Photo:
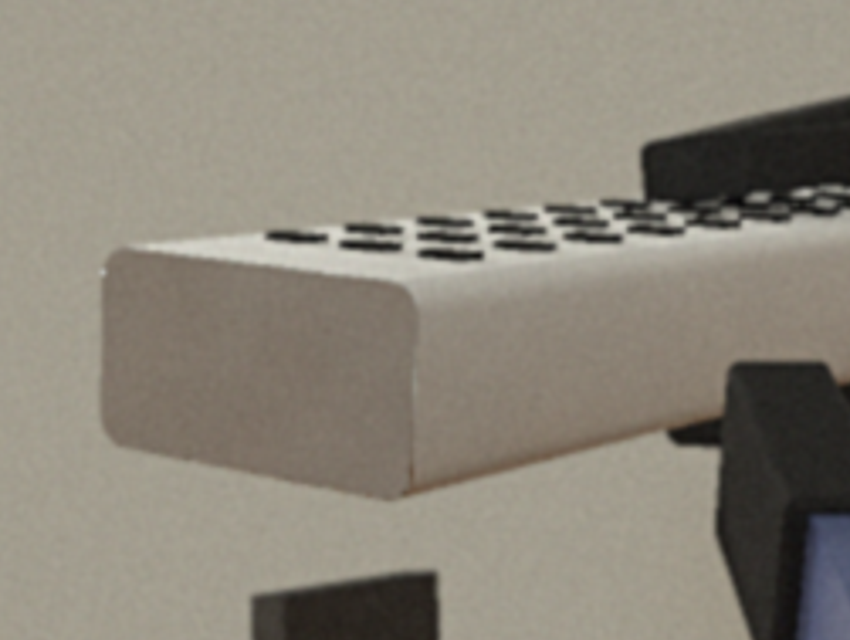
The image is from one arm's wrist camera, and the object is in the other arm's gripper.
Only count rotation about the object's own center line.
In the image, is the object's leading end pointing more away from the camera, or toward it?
Toward
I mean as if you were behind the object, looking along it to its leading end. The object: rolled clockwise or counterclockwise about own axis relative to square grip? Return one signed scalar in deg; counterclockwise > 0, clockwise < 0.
10
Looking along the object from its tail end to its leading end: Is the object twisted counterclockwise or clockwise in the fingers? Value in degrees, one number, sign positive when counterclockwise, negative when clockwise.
10
